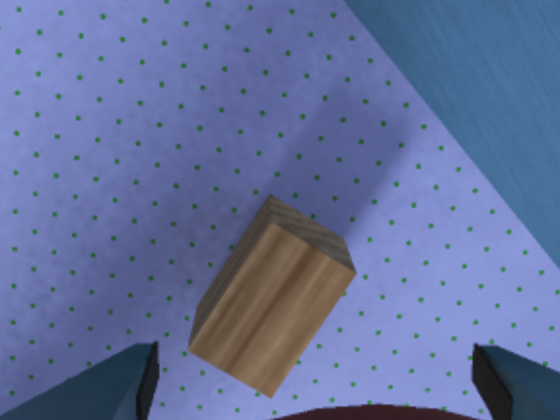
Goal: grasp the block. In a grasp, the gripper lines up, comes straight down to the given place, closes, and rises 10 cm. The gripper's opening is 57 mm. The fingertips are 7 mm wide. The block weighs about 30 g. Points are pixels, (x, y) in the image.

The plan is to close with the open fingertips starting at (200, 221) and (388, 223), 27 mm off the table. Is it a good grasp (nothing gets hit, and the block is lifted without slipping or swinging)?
No
